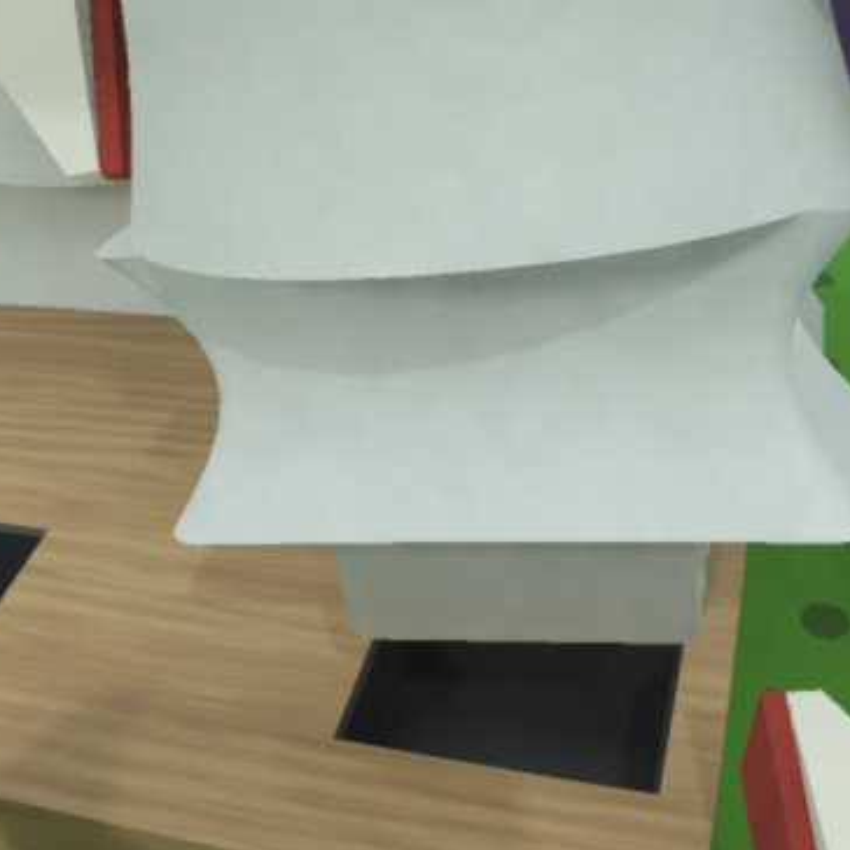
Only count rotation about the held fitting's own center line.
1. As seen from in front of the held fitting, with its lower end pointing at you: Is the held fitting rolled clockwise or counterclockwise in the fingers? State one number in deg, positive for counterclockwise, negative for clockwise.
0
